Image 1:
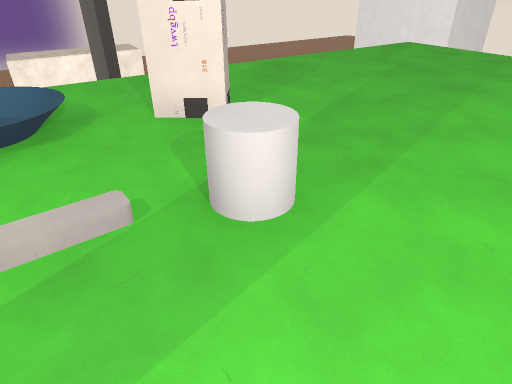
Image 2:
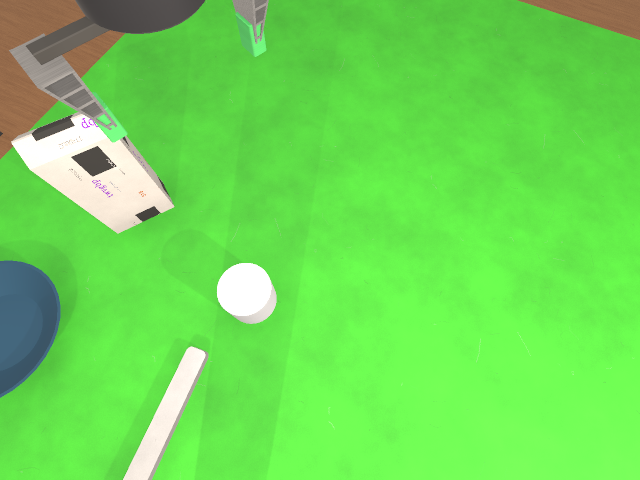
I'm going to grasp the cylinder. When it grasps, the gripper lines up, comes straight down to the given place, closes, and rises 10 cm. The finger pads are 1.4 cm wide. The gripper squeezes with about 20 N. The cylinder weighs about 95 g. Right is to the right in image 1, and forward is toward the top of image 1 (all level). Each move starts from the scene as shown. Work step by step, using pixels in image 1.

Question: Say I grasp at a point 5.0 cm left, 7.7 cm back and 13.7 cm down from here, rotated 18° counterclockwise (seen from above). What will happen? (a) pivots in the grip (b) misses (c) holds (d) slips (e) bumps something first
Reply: Open fingertips: (146, 107) and (305, 85)
Their height above the table: 5.6 cm
Way in: clear.
Between the pads: nothing. They close 0.5 cm short of it.
Answer: b

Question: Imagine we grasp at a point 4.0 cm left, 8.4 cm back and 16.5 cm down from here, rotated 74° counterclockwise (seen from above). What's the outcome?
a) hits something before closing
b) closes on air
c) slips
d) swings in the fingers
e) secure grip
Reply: Open fingertips: (237, 184) and (259, 117)
Their height above the table: 2.7 cm
Way in: clear.
The fingers overlap it by 2.4 cm from their tips.
Width at the pads: 5.1 cm
Once gripped, the pads press on it head-on.
Weight: about 95 g
Center of mass: (251, 158), 0.2 cm horizontally from the middle of where it's gripped
The pads can hold that.
Answer: e
